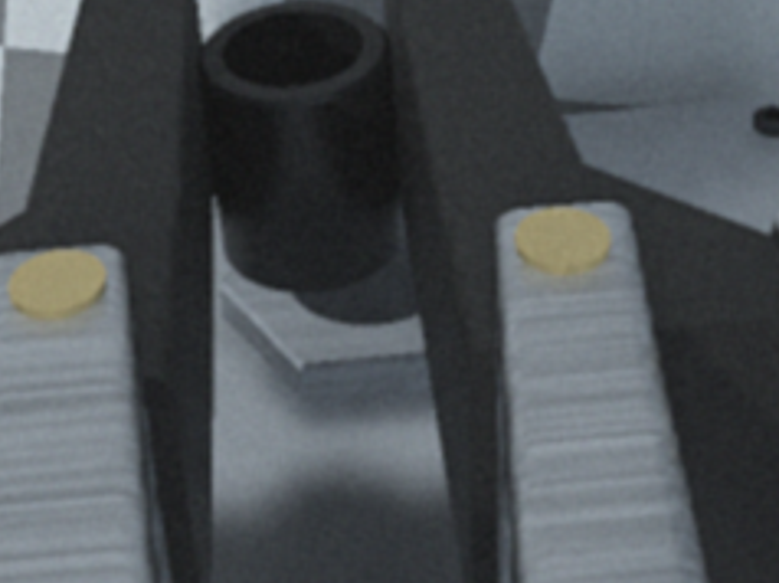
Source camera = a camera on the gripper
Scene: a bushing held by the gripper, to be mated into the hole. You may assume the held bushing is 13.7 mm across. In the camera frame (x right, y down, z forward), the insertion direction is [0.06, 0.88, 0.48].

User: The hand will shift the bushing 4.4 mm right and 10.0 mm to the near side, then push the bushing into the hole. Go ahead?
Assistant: No. That move goes the wrong way. Move the bushing 4.4 mm right and 10.0 mm to the far side. Then push it straight in.
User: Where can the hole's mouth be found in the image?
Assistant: [371, 268]
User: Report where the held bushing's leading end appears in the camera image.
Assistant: [312, 232]
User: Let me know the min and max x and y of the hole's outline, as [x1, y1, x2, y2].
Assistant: [285, 215, 458, 325]
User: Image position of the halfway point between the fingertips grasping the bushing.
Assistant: [293, 30]
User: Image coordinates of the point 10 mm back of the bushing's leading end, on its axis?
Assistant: [301, 123]
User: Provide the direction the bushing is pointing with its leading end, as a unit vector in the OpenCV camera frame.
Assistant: [0.07, 0.87, 0.50]
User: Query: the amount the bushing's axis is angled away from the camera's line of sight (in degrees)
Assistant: 52
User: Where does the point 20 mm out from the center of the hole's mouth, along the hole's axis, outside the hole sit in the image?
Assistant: [357, 65]
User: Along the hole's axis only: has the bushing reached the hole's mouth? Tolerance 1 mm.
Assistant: No
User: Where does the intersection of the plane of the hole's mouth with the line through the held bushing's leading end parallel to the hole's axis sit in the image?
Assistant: [323, 353]
